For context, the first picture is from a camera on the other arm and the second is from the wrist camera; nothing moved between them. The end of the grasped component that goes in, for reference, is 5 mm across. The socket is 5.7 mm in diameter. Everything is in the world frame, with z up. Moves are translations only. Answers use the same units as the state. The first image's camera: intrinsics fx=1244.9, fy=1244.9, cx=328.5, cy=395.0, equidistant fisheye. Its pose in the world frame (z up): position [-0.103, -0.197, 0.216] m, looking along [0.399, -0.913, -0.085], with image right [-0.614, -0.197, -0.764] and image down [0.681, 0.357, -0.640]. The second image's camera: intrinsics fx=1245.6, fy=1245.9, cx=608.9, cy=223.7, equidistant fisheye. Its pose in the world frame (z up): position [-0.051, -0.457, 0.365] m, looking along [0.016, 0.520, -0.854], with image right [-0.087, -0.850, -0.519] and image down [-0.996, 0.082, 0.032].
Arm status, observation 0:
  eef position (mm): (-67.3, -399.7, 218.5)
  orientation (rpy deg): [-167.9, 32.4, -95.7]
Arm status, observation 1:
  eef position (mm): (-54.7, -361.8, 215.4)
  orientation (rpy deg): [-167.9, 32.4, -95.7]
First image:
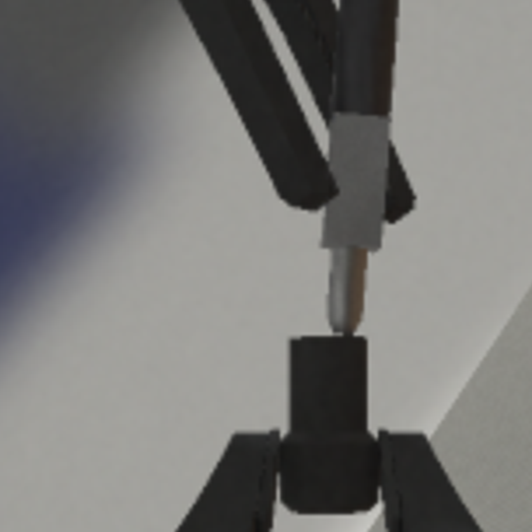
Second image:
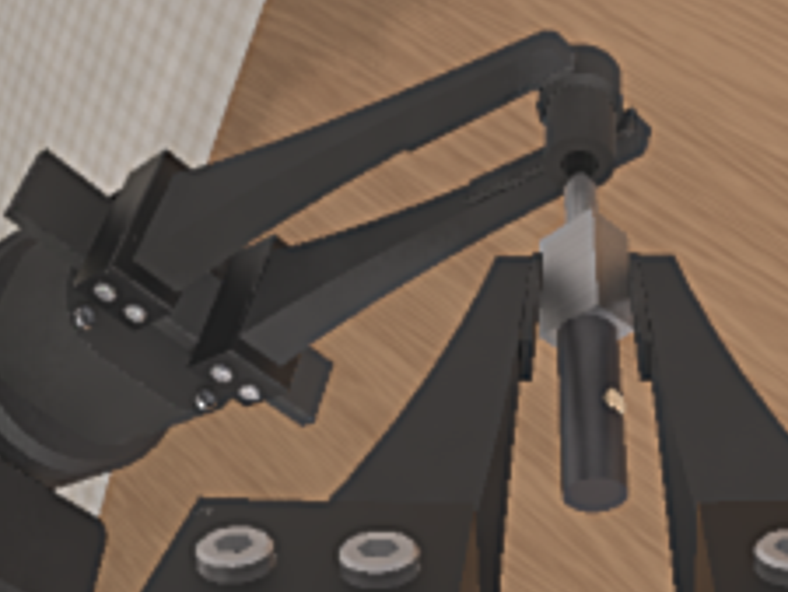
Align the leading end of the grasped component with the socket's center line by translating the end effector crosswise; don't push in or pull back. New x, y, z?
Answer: (-52.7, -362.8, 216.9)
